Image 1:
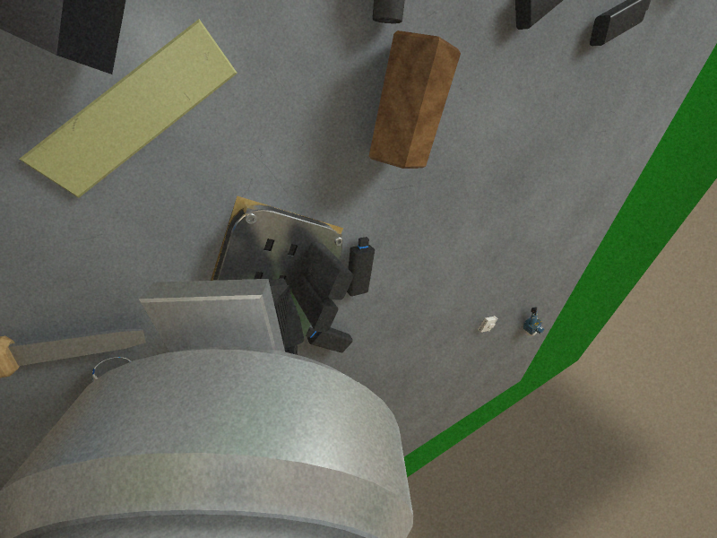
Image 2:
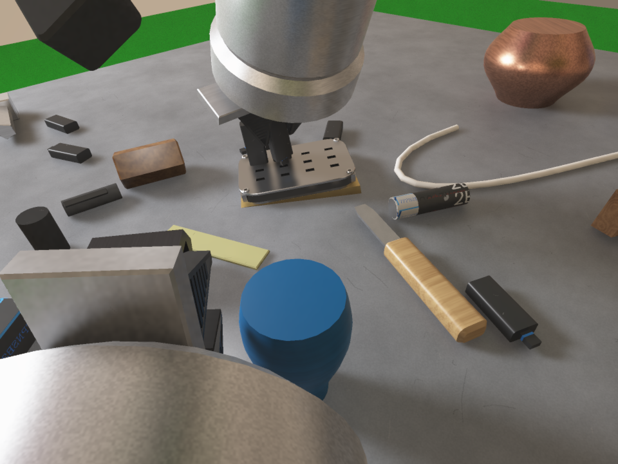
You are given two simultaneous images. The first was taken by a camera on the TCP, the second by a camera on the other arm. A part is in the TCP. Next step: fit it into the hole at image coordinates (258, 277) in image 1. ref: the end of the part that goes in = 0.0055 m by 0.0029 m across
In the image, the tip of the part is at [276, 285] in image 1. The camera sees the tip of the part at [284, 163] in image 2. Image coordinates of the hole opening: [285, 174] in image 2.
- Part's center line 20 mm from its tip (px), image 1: [282, 306]
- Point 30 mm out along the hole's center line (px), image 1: [274, 314]
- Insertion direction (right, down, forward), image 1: [-0.49, -0.47, 0.73]
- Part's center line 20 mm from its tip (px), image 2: [278, 140]
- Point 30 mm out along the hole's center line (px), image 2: [277, 135]
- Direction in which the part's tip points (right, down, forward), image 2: [0.15, 0.64, 0.75]
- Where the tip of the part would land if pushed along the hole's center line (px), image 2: [285, 168]
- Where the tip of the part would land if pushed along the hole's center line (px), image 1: [274, 281]
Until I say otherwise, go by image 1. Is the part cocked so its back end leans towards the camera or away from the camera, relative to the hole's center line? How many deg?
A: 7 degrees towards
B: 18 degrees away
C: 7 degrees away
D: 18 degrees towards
A
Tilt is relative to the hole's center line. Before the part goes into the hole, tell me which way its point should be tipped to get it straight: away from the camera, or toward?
Toward
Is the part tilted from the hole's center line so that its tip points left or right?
Right
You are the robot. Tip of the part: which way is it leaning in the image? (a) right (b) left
a
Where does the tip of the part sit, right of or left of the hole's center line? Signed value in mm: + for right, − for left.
5.9
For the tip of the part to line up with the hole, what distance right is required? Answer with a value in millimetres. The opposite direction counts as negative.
-5.9
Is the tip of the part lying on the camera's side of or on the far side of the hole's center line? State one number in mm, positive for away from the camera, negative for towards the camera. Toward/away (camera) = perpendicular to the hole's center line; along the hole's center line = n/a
6.1
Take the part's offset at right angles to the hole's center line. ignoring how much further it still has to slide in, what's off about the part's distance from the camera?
it's too far
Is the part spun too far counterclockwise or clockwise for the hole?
Counterclockwise
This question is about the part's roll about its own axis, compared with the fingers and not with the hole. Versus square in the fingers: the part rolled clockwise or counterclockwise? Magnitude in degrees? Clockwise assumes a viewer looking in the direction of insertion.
0 degrees
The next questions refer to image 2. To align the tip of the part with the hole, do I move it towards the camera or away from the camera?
Towards
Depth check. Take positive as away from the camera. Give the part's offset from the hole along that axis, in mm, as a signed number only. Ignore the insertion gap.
+8.4
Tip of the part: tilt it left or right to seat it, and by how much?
Left by 3°
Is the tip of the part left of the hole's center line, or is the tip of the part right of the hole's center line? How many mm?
1.1 mm right
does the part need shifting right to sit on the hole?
no
